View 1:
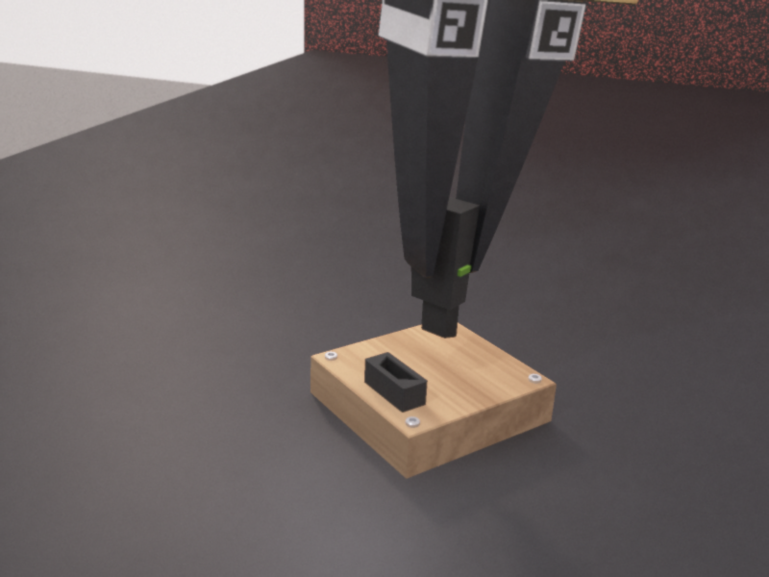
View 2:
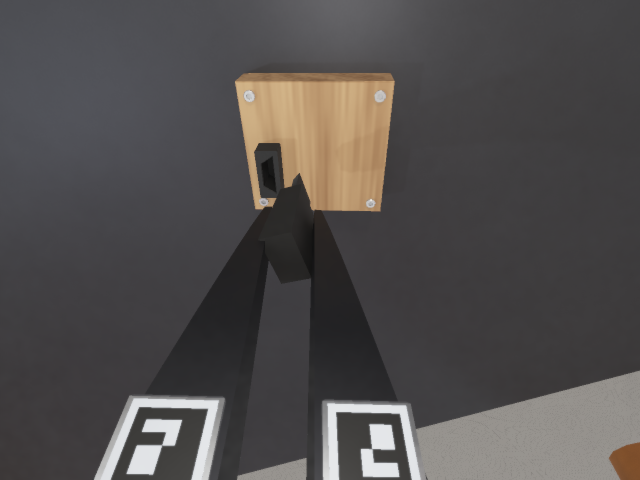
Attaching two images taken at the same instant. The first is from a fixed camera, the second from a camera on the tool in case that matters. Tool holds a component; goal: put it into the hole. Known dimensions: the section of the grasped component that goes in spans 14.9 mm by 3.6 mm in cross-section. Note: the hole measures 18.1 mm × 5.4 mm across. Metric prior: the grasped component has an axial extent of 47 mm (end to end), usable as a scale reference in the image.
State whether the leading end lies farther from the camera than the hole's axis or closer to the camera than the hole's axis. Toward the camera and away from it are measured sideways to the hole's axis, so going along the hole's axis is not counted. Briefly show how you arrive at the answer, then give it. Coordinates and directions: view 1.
View 1: leading end at x=435, y=332, hole at x=395, y=369
View 2: leading end at x=301, y=188, hole at x=268, y=175
Let g be the gap along the axis, d the offset away from view 1's camera, and s the offset to the right in view 1
s ≈ 13.1 mm
In view 1 it looks 13.6 mm out along the axis: 0.87 g + 0.5 d - 0.01 s = 13.6
In view 2 it looks -0.5 mm out along the axis: 0.48 g - 0.85 d + 0.2 s = -0.5
Solving: g = 10.3 mm, d = 9.5 mm
Answer: Farther

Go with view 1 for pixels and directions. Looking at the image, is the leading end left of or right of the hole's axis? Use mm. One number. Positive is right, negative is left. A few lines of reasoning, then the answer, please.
Leading end at x=435, y=332, hole at x=395, y=369
Gap along the axis ≈ 10.4 mm
Pushed straight in, it lands at x=434, y=358
Its miss has a component of 37.7 px right
Scale that way ≈ 2.88 px/mm
Offset = 37.7 / 2.88 = 13.1 mm
Answer: 13.1

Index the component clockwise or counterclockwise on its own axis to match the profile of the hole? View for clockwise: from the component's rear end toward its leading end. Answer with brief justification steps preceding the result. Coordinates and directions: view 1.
Across its leading end, its midline runs from x=420, y=326 to x=452, y=338
Matched to the hole, that would run from x=424, y=324 to x=448, y=340
So it's rolled about 16° counterclockwise
Answer: Clockwise

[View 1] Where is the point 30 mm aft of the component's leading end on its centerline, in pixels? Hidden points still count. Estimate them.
x=441, y=252

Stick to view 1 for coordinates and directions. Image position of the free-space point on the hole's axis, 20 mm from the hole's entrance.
x=398, y=317

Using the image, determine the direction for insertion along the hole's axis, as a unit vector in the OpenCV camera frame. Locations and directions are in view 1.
[-0.04, 0.91, 0.41]

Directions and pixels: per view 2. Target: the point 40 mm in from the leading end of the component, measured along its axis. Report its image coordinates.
x=288, y=245

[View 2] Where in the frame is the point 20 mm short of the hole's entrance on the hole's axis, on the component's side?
x=259, y=197

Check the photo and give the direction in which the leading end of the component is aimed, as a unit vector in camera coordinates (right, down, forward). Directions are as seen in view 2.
[0.05, -0.61, 0.79]

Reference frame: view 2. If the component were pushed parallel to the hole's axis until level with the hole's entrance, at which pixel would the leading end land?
x=303, y=177
